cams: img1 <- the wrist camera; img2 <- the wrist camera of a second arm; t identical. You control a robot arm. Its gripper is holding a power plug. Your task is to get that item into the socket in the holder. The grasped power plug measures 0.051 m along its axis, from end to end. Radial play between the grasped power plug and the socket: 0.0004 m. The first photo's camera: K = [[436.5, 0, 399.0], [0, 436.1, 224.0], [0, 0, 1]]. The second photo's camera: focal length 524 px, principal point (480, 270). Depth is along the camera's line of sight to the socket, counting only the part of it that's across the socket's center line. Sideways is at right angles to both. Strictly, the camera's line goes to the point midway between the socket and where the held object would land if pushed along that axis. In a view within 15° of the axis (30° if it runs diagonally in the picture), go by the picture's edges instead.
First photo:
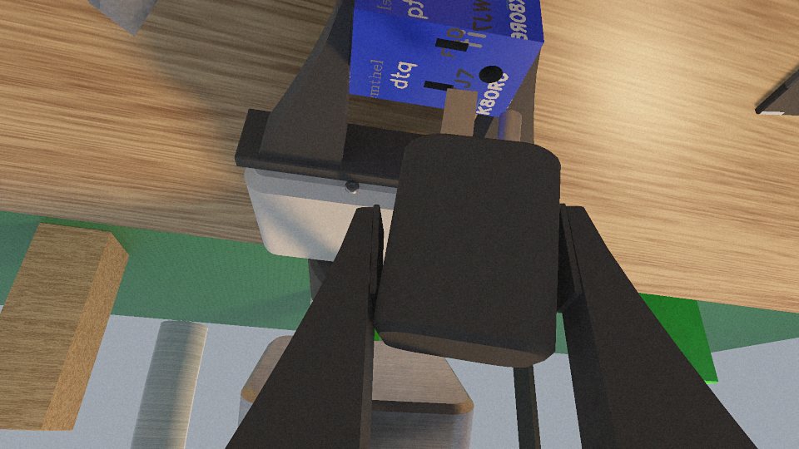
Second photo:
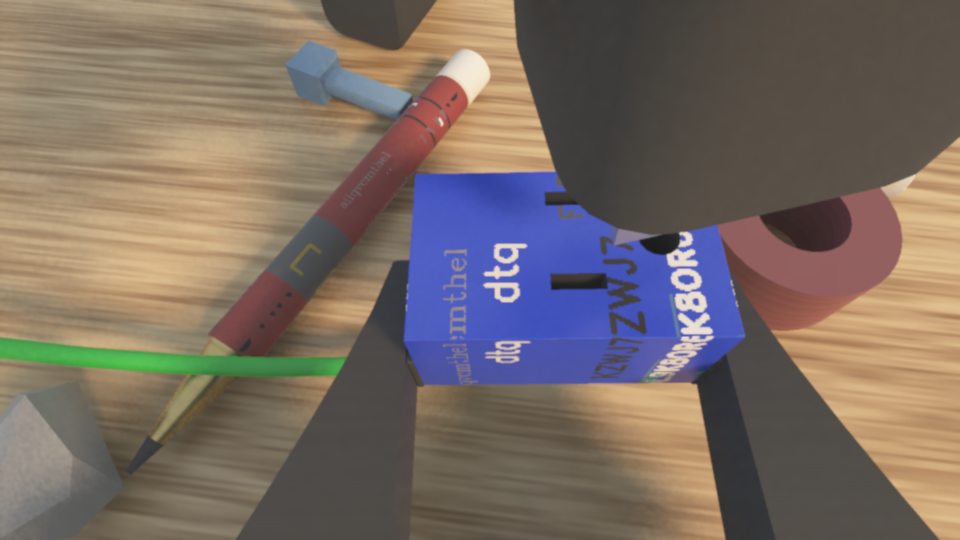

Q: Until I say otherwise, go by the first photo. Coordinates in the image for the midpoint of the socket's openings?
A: (466, 70)
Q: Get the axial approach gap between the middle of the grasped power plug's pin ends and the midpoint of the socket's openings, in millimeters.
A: 12.3
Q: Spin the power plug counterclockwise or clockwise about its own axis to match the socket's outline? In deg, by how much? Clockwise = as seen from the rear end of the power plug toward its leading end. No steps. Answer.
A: 11 degrees clockwise
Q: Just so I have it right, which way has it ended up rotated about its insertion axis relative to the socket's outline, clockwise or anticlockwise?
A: Anticlockwise
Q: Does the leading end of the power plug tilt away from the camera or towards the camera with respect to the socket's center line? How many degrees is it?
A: 3 degrees towards
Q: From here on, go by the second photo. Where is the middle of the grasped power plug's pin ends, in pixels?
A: (667, 173)
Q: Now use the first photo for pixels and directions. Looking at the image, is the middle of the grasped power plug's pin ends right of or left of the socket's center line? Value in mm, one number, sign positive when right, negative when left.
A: 3.7
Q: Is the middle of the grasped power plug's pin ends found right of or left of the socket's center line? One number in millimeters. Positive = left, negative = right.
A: -3.7
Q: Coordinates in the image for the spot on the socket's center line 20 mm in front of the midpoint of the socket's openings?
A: (466, 140)
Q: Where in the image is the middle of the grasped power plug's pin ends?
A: (483, 112)
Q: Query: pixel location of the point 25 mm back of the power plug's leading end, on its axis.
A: (472, 215)
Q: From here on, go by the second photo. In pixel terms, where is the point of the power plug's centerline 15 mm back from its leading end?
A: (705, 75)
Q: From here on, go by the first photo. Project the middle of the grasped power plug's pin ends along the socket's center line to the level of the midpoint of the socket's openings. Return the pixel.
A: (482, 70)
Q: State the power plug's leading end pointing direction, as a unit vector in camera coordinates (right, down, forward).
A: [0.16, -0.92, 0.37]
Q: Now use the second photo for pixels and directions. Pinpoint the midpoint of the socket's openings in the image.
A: (613, 237)
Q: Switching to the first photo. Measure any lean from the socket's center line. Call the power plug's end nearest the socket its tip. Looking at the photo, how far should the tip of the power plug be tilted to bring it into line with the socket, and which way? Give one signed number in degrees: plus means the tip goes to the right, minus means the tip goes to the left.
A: -6°
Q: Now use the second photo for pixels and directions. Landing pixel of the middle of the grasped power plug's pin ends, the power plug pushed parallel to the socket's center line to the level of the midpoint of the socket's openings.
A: (641, 232)
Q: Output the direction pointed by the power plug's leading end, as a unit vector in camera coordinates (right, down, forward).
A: [0.11, 0.38, 0.92]
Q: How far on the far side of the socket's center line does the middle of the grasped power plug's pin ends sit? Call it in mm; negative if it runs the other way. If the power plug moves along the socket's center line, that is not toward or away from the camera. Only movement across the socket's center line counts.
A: 2.2
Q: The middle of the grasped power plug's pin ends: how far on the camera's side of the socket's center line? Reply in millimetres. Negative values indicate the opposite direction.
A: -2.2
